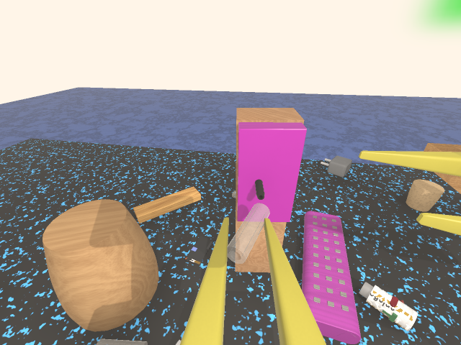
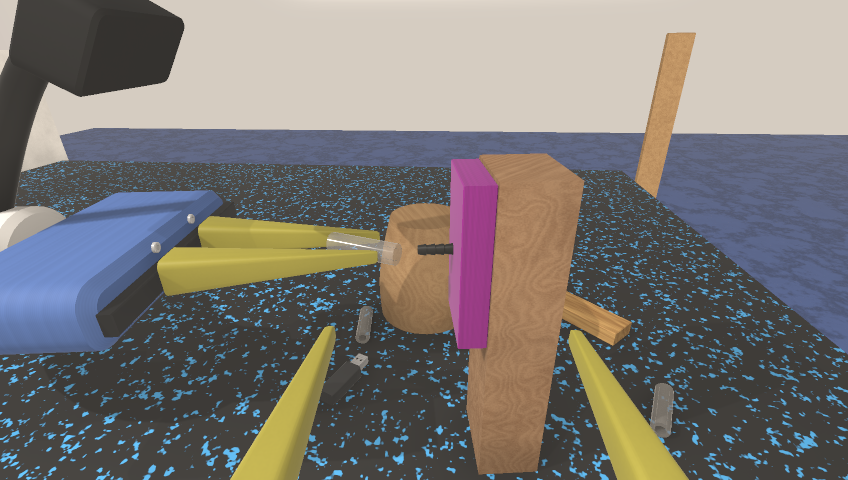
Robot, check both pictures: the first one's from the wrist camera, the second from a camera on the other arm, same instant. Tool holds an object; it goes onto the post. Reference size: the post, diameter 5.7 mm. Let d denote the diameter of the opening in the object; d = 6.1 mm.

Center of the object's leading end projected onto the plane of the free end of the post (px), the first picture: (260, 200)
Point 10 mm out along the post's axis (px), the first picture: (262, 207)
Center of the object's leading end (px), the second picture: (397, 254)
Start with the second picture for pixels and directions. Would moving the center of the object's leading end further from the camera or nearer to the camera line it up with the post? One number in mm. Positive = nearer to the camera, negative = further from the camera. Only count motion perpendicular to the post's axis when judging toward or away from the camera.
+1
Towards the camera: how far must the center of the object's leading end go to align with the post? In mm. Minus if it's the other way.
+1
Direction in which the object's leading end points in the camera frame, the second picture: [0.92, 0.16, -0.35]
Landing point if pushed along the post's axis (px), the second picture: (417, 254)
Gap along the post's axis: 10 mm
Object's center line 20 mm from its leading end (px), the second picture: (361, 247)
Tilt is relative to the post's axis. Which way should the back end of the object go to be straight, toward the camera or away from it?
Toward the camera, by 23°.
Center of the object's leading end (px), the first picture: (261, 210)
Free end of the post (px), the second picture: (417, 249)
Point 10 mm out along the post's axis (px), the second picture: (396, 250)
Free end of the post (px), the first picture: (260, 197)
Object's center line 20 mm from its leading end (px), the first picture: (248, 231)
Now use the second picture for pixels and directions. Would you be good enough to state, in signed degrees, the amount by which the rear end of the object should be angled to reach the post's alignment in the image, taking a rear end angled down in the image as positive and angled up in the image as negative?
+11°
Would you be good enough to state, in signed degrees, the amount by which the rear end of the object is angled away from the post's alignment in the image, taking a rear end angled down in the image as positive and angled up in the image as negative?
-11°
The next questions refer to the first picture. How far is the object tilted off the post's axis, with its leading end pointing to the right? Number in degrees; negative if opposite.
+25
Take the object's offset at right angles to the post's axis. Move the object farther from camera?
No
